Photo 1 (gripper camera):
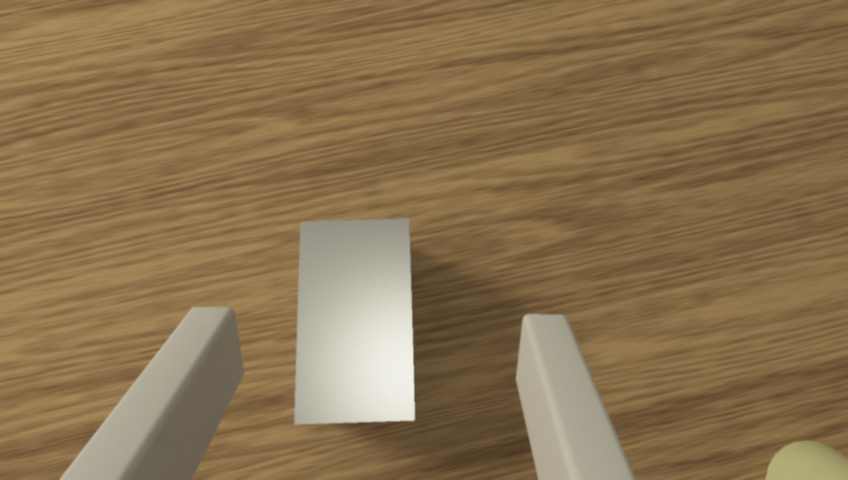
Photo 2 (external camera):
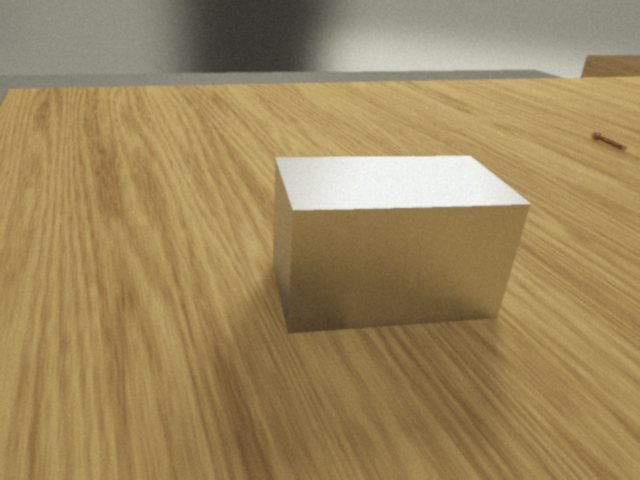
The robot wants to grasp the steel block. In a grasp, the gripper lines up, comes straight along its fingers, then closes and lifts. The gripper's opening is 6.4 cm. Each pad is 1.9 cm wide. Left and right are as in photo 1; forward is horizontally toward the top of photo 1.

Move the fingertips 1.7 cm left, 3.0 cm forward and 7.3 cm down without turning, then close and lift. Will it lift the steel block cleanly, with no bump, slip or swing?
No

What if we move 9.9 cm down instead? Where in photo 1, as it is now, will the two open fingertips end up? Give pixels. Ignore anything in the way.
(320, 360) and (476, 363)

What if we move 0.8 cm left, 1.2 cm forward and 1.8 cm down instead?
(238, 301) and (474, 306)

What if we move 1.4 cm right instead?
(300, 340) and (577, 346)
